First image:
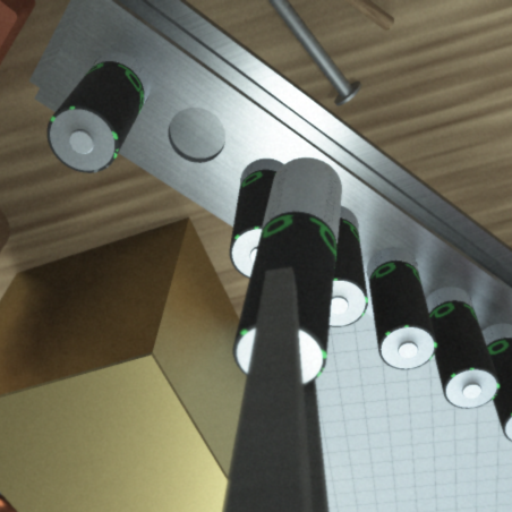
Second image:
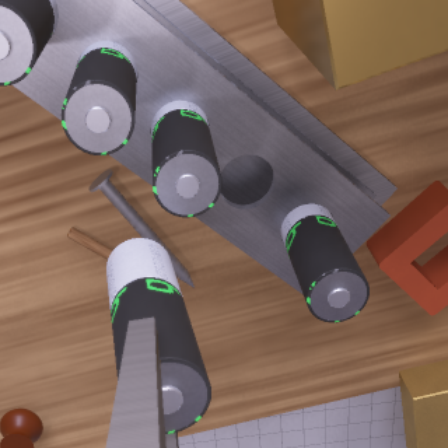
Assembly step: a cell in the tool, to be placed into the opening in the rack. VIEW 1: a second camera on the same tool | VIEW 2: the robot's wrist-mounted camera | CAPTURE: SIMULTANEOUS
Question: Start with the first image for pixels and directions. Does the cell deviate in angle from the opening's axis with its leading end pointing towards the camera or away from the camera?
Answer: towards

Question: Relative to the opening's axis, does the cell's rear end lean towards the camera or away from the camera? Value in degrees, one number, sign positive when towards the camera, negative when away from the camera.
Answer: -5.3

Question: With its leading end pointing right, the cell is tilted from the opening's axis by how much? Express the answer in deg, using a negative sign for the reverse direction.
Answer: 4.3

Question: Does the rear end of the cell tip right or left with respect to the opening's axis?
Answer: left

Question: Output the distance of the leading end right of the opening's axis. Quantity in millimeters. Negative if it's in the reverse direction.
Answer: 33.9

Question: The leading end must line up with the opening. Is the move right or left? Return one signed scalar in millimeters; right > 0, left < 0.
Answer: -33.9

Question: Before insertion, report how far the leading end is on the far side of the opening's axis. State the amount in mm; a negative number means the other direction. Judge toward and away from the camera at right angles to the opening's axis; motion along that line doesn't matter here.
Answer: -12.0
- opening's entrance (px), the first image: (196, 135)
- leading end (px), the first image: (307, 187)
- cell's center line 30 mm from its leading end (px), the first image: (296, 253)
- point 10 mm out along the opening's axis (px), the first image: (193, 147)
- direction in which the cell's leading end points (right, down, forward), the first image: [0.10, -0.65, 0.75]
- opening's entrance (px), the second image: (246, 182)
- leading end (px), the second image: (139, 269)
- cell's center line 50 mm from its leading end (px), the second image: (158, 359)
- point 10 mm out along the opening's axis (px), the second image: (250, 193)
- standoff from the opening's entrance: 50.7 mm
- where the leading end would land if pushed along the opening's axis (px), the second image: (140, 199)
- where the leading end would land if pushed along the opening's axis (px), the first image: (306, 119)
